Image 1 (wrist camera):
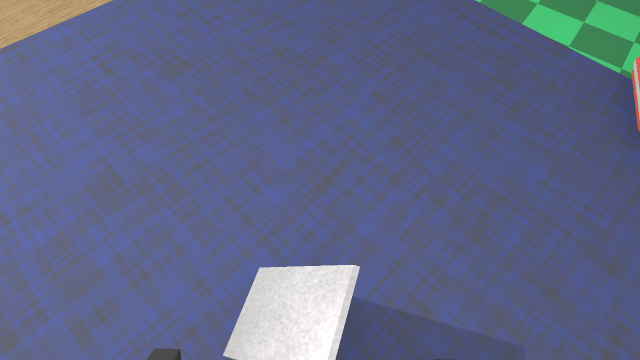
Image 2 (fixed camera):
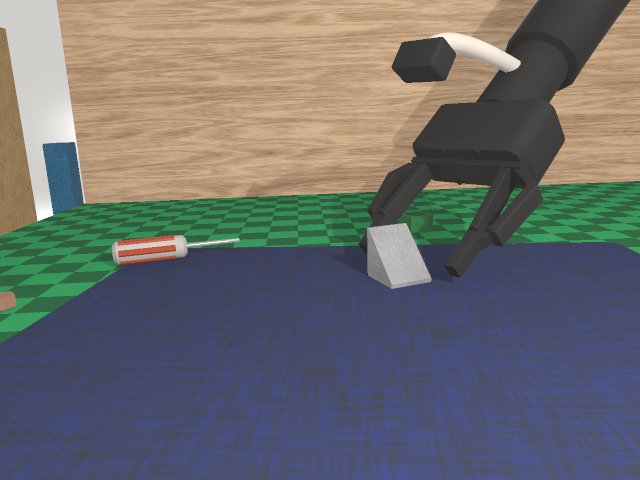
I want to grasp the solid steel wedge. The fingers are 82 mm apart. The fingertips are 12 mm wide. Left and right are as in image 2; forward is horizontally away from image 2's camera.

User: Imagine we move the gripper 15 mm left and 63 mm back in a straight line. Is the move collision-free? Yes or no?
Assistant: No
